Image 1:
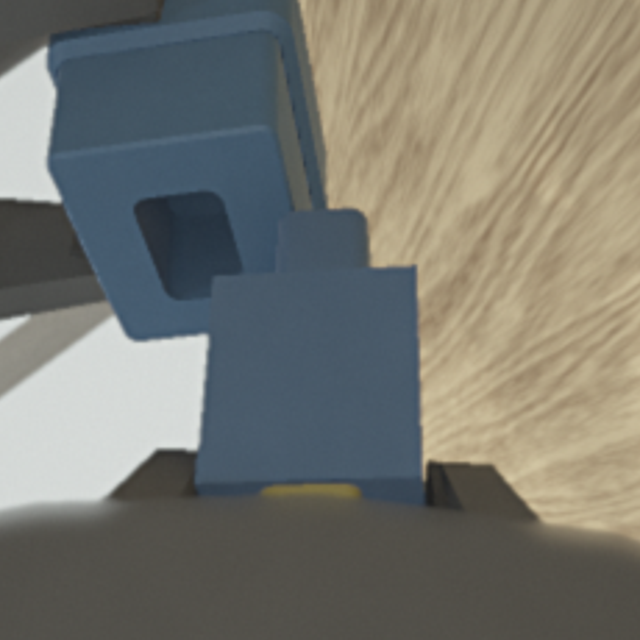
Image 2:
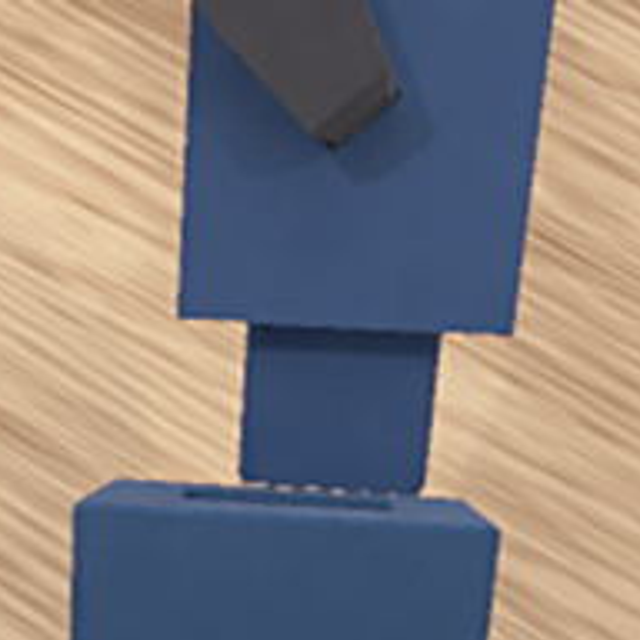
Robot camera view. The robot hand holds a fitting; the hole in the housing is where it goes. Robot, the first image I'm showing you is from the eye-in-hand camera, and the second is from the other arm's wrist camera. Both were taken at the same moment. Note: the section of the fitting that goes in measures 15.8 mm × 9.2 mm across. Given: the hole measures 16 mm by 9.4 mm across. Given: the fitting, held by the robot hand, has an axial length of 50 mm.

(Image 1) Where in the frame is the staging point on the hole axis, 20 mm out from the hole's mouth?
(184, 403)
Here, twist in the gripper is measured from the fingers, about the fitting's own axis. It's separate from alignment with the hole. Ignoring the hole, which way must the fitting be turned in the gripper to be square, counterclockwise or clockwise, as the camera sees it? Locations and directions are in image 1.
It must be turned clockwise in the gripper.
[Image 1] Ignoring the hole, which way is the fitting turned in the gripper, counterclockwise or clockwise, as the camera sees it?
It's turned counterclockwise in the gripper.
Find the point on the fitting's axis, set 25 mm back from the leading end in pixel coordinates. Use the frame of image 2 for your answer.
(358, 164)
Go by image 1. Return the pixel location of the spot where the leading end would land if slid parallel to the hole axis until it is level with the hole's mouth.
(328, 257)
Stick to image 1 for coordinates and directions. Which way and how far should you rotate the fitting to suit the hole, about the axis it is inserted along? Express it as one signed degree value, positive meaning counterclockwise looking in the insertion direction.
+3°
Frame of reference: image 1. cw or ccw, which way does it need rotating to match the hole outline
ccw
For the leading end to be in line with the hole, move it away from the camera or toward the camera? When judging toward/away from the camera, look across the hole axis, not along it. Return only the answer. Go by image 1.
Toward
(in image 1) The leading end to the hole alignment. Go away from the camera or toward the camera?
Toward
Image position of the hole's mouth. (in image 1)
(192, 249)
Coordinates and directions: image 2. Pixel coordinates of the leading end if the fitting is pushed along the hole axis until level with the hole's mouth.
(330, 487)
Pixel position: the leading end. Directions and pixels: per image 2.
(330, 483)
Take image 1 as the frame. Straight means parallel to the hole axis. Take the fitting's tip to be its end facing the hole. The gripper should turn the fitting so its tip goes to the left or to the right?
So the tip goes to the left.
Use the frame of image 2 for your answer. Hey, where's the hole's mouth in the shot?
(286, 499)
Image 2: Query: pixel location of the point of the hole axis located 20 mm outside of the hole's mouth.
(307, 215)
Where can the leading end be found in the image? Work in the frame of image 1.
(328, 259)
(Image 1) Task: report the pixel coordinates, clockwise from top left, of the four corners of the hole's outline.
(128, 200), (219, 188), (250, 293), (168, 302)
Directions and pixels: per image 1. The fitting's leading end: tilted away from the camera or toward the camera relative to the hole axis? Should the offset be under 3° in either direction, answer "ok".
ok
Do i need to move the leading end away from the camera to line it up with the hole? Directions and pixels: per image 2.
No
